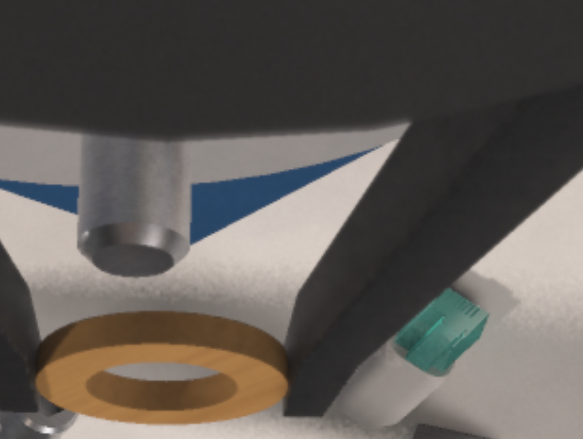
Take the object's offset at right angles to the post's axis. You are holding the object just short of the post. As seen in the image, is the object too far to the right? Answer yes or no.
Yes
